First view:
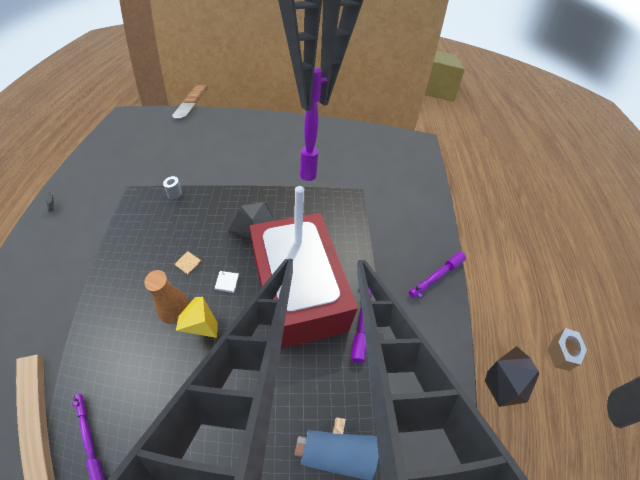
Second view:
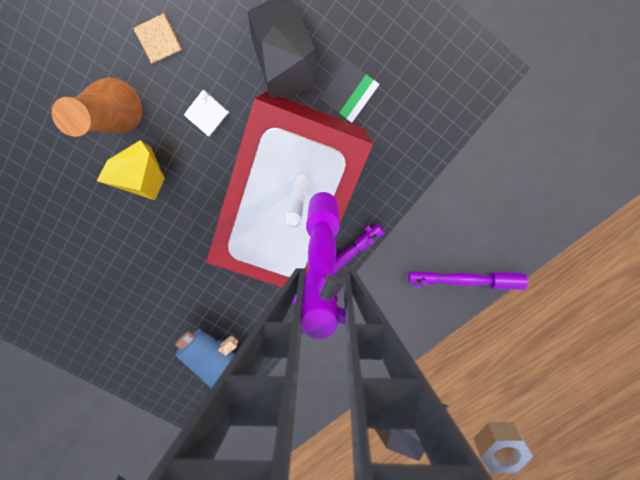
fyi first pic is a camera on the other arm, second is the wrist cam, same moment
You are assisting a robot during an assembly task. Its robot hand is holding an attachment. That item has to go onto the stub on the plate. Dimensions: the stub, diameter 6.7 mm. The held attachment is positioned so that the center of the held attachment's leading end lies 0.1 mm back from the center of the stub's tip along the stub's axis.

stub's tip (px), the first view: (299, 187)
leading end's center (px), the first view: (308, 176)
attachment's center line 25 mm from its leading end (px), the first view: (309, 149)
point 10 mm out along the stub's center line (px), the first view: (300, 177)
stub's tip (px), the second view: (293, 221)
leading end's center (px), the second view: (323, 205)
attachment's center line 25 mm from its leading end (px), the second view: (322, 228)
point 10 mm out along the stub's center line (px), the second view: (291, 230)
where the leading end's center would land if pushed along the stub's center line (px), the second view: (323, 205)
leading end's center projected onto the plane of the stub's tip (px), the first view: (308, 176)

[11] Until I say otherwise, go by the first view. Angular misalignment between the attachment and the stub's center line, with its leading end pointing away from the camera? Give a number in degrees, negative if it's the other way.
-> 0

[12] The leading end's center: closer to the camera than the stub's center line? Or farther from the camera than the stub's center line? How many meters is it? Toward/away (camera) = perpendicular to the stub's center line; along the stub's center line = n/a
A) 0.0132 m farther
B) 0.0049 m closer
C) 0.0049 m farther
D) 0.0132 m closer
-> A

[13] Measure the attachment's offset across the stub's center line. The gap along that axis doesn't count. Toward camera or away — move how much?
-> 13.2 mm toward the camera.

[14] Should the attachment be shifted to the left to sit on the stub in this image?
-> Yes
